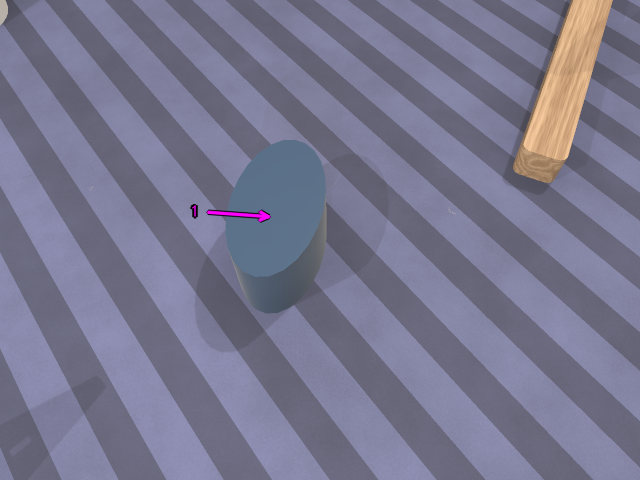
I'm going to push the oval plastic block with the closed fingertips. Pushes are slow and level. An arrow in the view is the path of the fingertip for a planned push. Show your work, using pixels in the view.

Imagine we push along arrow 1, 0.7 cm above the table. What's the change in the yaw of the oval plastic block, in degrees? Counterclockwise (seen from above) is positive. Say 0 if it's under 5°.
Center of mass: [280, 225]
Path: [208, 212] to [268, 216]
Looking along the push, its line passes 1.4 cm left of the center of mass.
Pushing on the left turns it clockwise.
Answer: -8
